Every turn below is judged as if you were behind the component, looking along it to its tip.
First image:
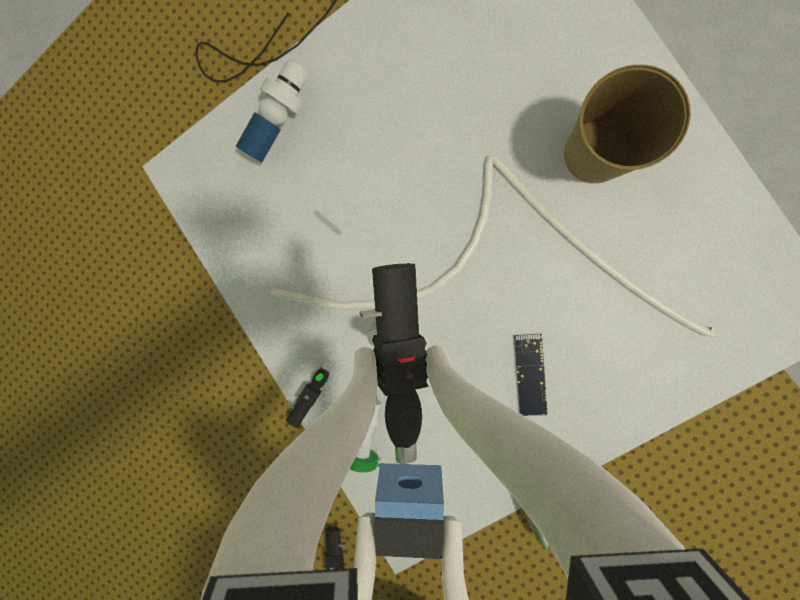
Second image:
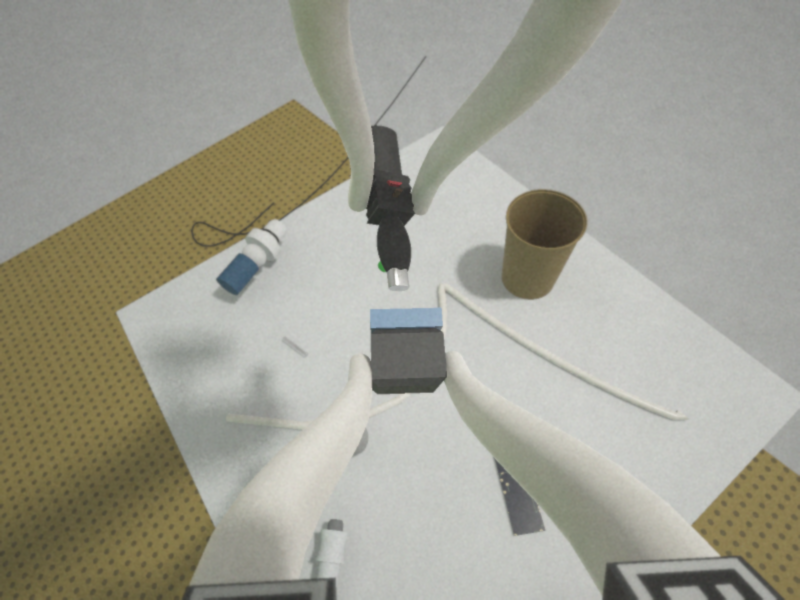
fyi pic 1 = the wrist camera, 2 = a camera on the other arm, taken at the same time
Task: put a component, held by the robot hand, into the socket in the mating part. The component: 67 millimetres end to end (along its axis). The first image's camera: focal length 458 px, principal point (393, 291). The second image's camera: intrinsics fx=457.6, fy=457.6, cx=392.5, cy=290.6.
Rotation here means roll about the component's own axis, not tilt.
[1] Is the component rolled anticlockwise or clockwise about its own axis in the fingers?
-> Anticlockwise
